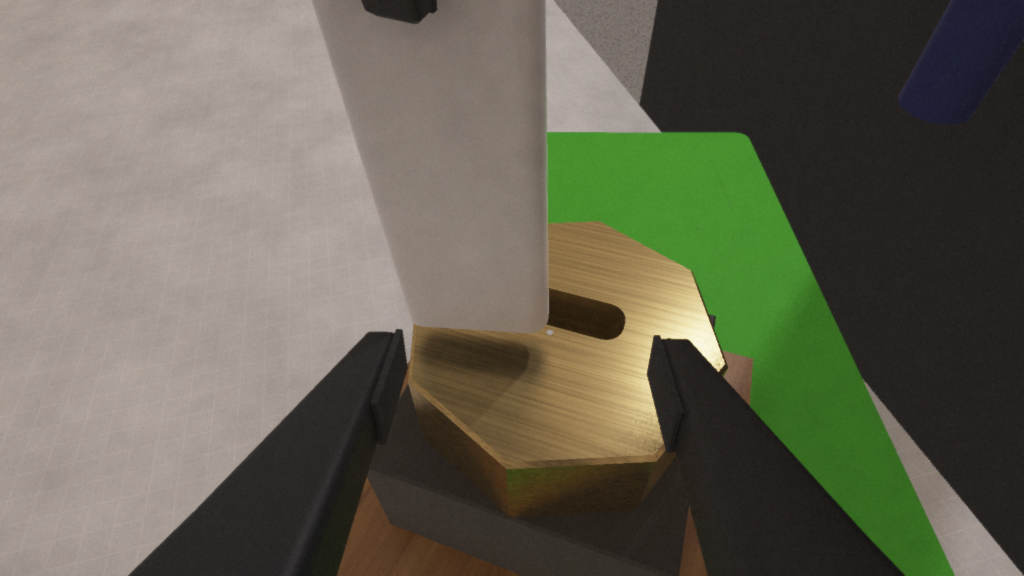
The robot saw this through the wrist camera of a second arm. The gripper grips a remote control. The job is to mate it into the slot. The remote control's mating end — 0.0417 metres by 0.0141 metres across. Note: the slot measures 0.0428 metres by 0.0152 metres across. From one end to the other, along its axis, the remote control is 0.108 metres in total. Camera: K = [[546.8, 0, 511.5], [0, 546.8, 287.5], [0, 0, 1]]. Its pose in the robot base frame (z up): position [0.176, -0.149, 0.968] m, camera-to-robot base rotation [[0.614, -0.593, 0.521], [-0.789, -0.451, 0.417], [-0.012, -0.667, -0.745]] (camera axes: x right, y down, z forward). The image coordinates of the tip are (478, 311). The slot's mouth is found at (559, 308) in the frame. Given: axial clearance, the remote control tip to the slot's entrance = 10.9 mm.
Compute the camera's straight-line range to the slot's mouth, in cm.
17.8 cm
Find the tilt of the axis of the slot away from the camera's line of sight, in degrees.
40
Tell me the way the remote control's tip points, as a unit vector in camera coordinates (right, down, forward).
[0.06, 0.67, 0.74]
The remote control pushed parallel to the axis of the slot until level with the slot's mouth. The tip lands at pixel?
(480, 333)
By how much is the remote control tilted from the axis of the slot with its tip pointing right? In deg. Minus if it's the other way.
+3
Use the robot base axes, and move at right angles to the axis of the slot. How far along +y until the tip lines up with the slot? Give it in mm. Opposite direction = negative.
-13.8
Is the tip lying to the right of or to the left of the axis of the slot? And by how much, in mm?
25.0 mm left
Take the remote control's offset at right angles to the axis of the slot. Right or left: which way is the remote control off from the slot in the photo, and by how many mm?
Left, 25.0 mm
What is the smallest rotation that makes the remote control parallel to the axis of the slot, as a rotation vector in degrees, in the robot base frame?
[2, 1, 0]
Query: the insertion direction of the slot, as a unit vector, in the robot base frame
[0.00, 0.00, -1.00]
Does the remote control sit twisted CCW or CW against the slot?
It sits twisted 13° CCW.
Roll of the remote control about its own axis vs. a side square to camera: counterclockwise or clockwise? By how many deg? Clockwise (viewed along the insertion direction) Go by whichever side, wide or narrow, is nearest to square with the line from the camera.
16° clockwise
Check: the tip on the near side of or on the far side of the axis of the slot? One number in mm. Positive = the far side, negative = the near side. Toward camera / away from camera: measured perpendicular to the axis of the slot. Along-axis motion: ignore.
-10.2
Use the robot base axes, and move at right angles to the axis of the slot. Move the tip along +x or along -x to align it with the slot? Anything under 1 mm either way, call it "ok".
+x
